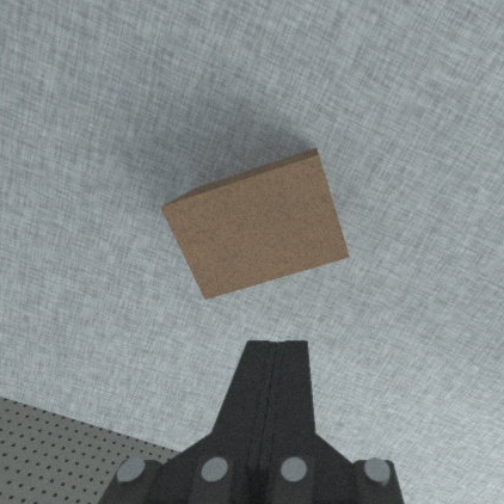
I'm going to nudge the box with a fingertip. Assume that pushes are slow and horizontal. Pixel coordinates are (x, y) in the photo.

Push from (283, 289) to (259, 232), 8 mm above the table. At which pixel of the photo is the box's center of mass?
(264, 219)

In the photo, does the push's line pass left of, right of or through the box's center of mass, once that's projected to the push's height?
Left of it

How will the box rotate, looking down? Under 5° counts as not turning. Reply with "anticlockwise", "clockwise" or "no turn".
clockwise
